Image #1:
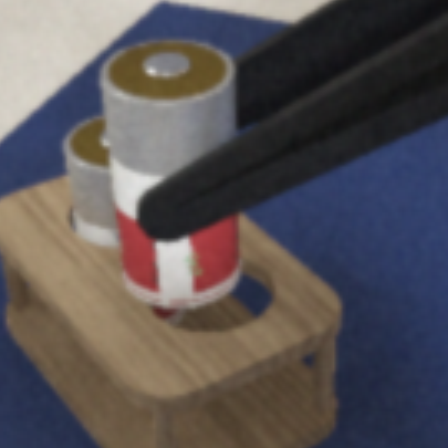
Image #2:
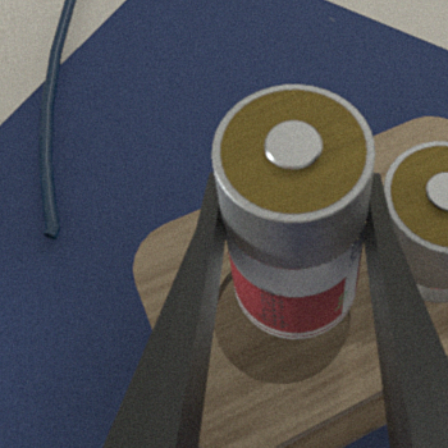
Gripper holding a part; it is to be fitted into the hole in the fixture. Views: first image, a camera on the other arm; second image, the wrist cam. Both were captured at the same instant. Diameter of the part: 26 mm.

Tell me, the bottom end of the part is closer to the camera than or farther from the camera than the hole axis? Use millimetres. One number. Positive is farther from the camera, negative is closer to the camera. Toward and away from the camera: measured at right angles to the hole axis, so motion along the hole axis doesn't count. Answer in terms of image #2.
5.9

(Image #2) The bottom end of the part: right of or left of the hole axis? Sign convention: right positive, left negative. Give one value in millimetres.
3.1

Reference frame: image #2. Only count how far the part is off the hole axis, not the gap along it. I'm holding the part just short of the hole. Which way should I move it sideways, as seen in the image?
Left.

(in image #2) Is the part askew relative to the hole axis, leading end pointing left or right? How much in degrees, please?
1° right

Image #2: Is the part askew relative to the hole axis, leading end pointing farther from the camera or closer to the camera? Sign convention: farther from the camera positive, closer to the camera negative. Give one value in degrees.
0

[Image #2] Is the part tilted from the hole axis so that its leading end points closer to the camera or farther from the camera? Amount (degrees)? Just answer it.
0°
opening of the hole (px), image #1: (210, 290)
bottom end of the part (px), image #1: (181, 271)
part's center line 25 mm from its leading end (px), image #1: (175, 177)
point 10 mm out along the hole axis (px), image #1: (208, 255)
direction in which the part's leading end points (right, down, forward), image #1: [-0.02, 0.78, 0.63]
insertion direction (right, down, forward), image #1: [-0.02, 0.78, 0.62]
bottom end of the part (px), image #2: (295, 277)
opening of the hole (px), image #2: (281, 312)
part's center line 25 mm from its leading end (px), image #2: (294, 221)
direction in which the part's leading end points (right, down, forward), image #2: [0.02, 0.64, 0.77]
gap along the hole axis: 3.9 mm
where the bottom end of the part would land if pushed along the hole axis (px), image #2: (295, 285)
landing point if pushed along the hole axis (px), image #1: (182, 285)

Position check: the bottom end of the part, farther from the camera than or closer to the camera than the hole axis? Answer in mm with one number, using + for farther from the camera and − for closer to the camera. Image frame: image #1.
2.6

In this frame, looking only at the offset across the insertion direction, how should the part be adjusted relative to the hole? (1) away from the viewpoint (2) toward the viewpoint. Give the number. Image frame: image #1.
2
